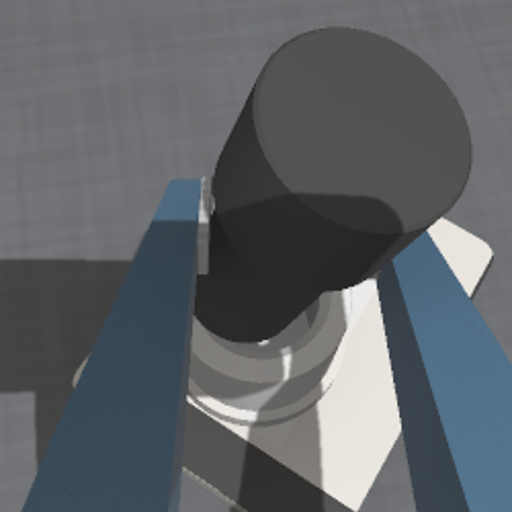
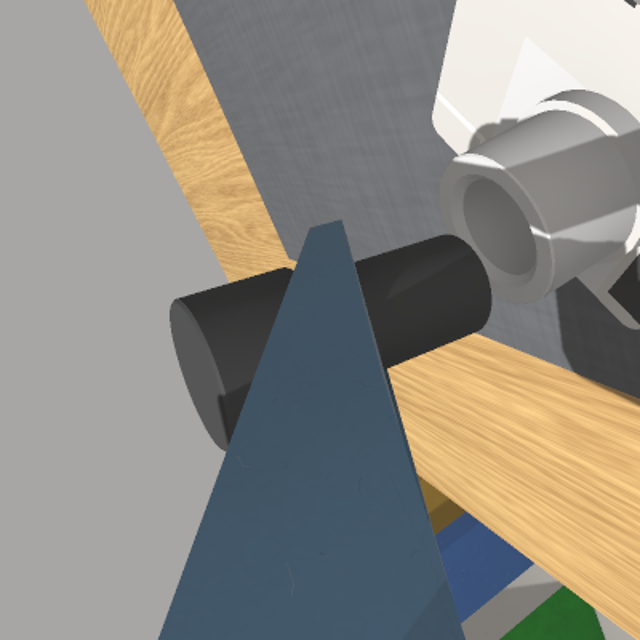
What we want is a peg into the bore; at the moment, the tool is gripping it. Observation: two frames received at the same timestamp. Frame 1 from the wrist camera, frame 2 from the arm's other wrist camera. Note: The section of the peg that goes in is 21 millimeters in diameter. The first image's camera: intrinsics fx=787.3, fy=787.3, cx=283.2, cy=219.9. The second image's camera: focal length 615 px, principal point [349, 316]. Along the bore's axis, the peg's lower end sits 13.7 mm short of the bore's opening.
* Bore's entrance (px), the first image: [262, 292]
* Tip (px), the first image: [243, 284]
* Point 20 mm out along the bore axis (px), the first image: [268, 248]
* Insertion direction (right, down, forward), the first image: [-0.07, 0.45, 0.89]
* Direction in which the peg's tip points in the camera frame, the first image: [-0.30, 0.40, 0.87]
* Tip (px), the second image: [455, 284]
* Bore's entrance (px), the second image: [490, 232]
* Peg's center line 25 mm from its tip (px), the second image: [351, 322]
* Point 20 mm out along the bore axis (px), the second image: [415, 276]
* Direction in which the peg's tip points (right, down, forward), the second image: [0.85, -0.30, 0.44]
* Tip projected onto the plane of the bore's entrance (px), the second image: [506, 254]
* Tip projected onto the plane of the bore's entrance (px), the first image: [241, 311]
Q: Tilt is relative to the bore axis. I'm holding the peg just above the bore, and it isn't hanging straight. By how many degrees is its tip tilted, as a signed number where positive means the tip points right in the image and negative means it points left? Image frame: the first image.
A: -13°
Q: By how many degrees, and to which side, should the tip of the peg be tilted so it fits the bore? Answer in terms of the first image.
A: 13° to the right
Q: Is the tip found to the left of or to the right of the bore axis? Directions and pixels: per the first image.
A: Left
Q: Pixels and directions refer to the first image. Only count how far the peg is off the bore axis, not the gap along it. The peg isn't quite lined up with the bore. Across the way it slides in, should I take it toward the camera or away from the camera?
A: away
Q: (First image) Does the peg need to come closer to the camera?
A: No.
